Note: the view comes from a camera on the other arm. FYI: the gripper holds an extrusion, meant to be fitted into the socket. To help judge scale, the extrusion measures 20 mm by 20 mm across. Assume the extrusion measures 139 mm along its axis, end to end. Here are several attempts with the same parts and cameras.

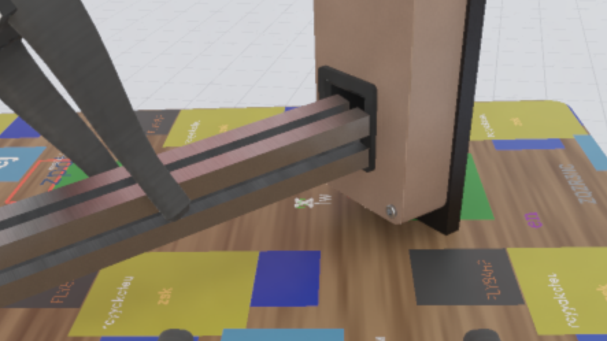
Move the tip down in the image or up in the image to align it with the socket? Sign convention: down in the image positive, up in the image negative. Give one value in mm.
-4.7
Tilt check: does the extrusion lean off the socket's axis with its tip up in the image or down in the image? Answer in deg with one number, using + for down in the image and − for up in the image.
-2
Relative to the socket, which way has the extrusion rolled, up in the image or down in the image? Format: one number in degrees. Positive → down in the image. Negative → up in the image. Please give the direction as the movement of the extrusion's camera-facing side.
5
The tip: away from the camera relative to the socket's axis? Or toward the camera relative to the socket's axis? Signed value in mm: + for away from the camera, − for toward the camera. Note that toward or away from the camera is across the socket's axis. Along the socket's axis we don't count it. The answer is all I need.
-9.1
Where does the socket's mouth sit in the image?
(343, 119)
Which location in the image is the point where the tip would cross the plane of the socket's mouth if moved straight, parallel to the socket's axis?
(360, 128)
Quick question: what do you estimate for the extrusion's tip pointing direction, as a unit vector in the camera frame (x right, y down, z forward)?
[0.85, -0.40, 0.33]

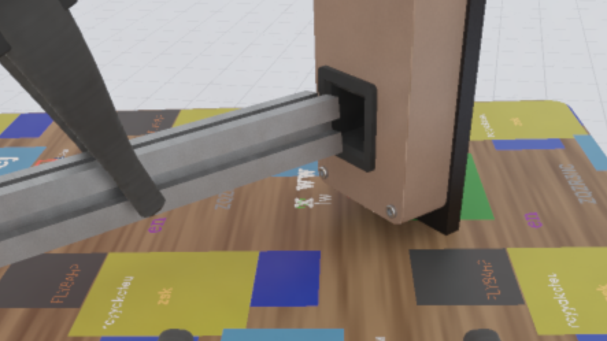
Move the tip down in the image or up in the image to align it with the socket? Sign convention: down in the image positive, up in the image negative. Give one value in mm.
1.7
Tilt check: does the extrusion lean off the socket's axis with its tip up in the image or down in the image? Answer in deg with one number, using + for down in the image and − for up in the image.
0
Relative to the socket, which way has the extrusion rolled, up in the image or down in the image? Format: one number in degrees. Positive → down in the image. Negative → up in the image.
-8
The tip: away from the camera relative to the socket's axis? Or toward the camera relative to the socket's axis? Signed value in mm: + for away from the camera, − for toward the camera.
3.3
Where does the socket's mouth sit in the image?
(343, 119)
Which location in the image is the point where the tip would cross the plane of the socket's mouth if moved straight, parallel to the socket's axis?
(337, 116)
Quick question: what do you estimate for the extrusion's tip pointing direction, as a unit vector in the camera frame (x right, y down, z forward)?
[0.82, -0.38, 0.42]

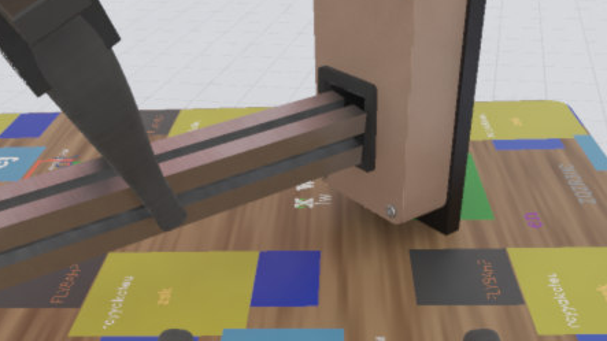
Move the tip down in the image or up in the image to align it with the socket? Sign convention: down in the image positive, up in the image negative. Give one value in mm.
-2.9
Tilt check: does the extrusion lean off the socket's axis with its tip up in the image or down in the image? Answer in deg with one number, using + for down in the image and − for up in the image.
0
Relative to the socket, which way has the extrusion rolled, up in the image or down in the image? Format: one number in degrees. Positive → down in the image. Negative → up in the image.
8
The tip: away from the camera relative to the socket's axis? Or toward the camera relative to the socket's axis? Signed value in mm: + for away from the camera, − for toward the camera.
-4.8
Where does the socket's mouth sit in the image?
(343, 119)
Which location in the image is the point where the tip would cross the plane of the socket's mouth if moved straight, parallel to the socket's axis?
(353, 125)
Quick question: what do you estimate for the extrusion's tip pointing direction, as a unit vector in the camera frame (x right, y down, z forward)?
[0.82, -0.38, 0.42]

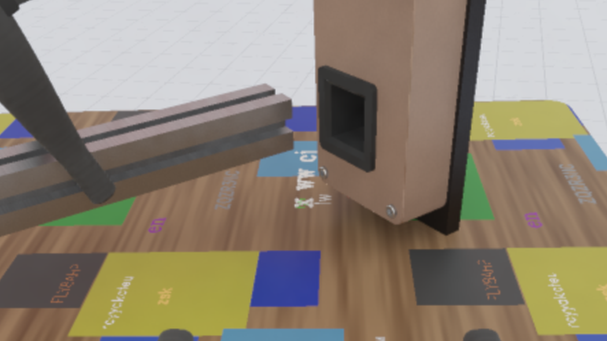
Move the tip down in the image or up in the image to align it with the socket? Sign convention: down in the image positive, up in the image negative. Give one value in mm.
8.1
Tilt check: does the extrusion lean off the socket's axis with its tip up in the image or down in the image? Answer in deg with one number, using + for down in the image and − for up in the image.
1
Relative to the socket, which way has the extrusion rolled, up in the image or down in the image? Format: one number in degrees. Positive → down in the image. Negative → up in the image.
2
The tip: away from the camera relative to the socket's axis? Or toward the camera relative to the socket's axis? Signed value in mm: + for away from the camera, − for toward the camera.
22.3
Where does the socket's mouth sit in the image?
(343, 119)
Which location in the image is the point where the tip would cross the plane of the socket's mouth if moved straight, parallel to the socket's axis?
(307, 107)
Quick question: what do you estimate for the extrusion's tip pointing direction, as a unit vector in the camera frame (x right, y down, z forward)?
[0.85, -0.36, 0.38]

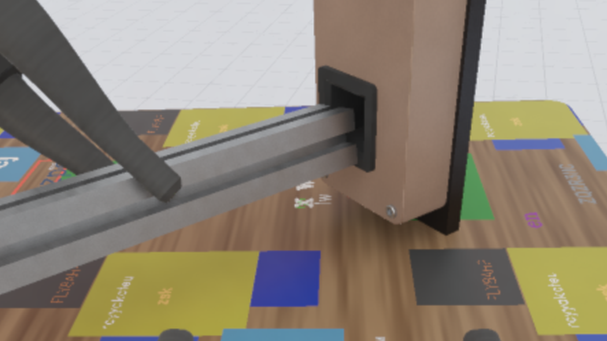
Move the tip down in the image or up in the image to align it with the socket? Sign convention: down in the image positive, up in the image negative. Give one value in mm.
-4.2
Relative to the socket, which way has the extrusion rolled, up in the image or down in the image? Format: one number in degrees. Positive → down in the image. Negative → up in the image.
-9
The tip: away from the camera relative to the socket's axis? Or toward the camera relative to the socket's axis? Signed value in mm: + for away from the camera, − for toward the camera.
2.0
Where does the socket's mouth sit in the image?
(343, 119)
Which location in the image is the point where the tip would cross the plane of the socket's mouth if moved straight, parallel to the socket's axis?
(344, 131)
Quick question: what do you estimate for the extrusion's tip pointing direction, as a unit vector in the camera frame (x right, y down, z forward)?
[0.78, -0.39, 0.49]

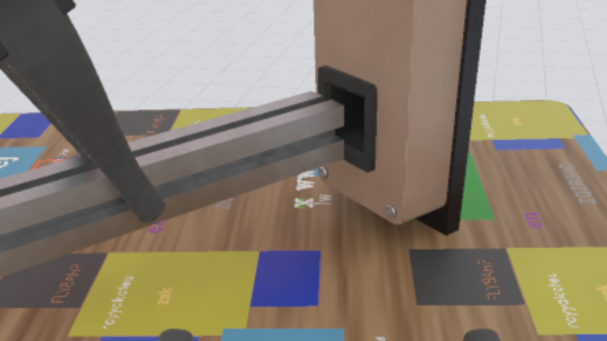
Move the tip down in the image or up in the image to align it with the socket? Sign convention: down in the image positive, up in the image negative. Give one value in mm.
0.0
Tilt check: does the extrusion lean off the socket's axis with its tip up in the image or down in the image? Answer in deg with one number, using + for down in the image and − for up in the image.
0
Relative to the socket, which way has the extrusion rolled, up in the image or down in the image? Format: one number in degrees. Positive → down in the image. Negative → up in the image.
0
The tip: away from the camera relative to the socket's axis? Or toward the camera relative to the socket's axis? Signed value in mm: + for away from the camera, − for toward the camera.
0.0
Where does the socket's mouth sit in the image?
(343, 119)
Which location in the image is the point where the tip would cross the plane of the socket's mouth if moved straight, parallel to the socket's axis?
(343, 119)
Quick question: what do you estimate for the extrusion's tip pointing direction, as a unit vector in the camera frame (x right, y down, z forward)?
[0.82, -0.38, 0.42]

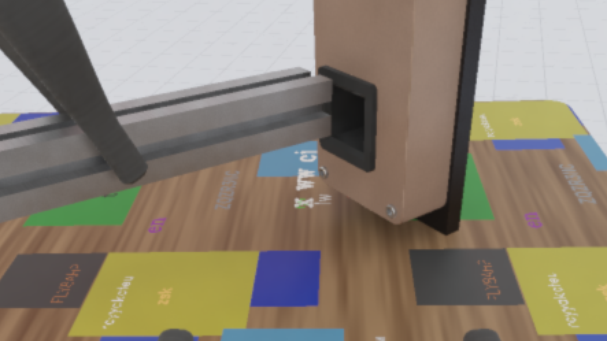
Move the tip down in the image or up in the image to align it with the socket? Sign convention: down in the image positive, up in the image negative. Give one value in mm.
9.4
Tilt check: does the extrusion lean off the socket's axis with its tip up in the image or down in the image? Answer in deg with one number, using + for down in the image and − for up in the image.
3
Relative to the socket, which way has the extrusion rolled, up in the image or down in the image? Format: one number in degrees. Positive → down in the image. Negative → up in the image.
0
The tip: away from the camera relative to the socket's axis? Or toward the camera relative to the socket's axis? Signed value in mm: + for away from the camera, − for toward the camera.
1.7
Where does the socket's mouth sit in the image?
(343, 119)
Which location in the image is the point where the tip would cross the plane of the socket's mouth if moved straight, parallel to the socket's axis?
(334, 95)
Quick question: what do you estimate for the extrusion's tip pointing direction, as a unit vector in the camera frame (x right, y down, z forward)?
[0.81, -0.35, 0.47]

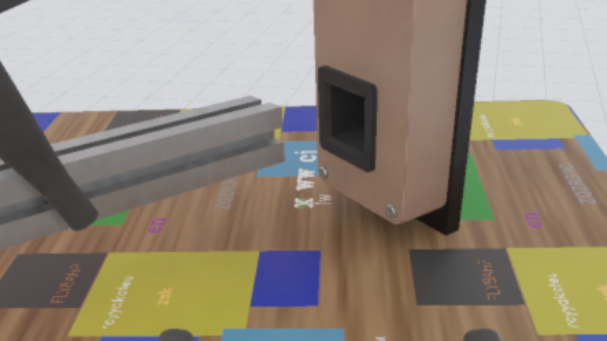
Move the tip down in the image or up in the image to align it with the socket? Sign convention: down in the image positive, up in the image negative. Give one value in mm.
5.1
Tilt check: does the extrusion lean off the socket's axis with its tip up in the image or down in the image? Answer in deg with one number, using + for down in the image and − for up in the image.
1
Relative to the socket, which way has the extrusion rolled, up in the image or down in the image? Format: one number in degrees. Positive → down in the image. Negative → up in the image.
-3
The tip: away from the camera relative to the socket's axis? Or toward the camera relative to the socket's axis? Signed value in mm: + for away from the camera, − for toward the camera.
10.3
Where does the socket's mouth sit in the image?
(343, 119)
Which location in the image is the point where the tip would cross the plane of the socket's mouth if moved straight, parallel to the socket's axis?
(325, 110)
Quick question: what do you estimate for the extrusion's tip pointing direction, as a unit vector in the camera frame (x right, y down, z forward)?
[0.79, -0.37, 0.48]
